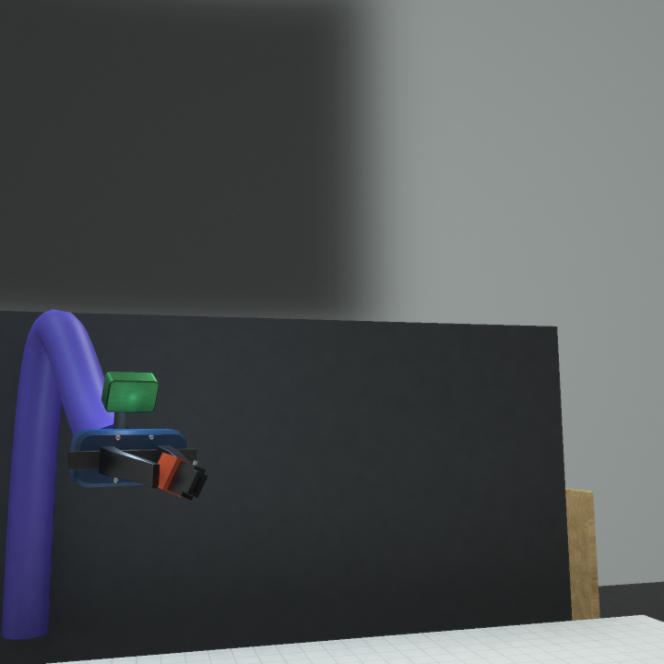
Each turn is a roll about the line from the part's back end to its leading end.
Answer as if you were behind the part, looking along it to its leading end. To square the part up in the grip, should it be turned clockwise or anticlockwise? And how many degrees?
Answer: 24.8 deg clockwise
